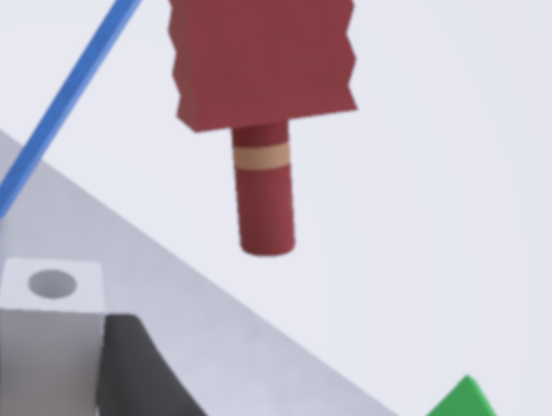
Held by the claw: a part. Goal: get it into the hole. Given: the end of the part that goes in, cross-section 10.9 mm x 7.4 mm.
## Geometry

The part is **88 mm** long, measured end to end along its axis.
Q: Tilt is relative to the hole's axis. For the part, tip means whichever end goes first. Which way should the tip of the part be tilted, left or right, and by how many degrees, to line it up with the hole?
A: Left, 12 degrees
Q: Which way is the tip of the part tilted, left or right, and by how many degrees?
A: Right, 12 degrees
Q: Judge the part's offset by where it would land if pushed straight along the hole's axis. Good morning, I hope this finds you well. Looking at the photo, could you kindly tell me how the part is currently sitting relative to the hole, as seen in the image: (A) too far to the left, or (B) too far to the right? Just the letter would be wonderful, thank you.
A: B
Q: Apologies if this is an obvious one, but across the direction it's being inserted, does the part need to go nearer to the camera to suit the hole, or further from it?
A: further
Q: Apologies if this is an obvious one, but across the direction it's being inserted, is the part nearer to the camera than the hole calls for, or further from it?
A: nearer
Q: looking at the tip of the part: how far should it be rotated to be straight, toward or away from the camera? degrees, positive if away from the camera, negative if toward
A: +6°
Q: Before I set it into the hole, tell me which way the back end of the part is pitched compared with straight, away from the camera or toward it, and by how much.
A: Away from the camera by 6°
